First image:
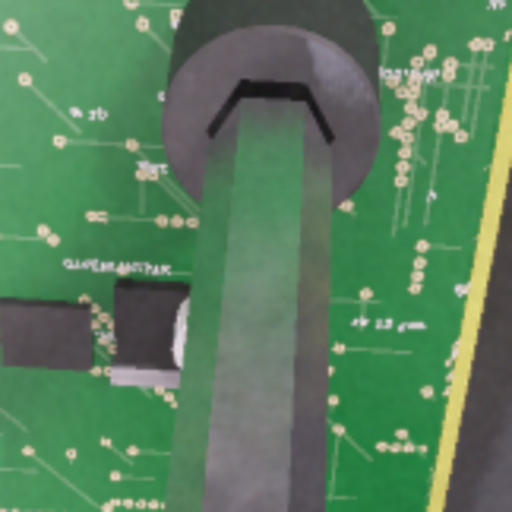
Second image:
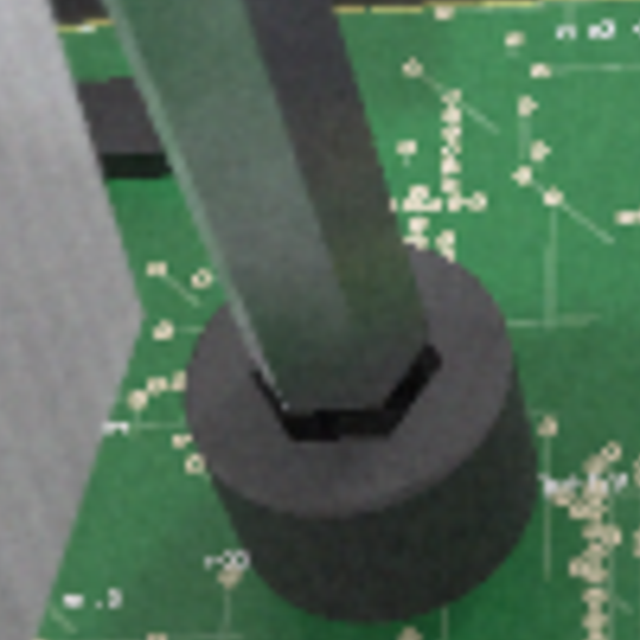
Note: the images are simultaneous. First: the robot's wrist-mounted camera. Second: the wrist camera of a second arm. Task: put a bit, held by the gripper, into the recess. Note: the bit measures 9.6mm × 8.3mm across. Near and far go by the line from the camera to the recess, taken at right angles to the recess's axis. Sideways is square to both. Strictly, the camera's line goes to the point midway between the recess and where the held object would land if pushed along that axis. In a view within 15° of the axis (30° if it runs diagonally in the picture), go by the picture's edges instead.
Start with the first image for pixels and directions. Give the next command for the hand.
It's lined up and straight, so slide it straight in.
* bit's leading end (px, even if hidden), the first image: [270, 145]
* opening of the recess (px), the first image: [270, 134]
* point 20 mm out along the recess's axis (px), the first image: [261, 280]
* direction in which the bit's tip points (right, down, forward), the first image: [0.06, -0.74, 0.67]
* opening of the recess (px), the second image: [346, 367]
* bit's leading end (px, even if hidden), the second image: [341, 346]
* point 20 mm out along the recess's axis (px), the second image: [267, 136]
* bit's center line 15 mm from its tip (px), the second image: [281, 177]
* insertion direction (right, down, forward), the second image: [0.01, 0.60, 0.80]
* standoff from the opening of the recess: 1.9 mm
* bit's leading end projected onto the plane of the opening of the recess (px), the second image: [347, 365]
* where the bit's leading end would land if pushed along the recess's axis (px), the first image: [271, 133]

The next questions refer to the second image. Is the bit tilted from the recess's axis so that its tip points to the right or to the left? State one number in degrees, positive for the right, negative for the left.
0
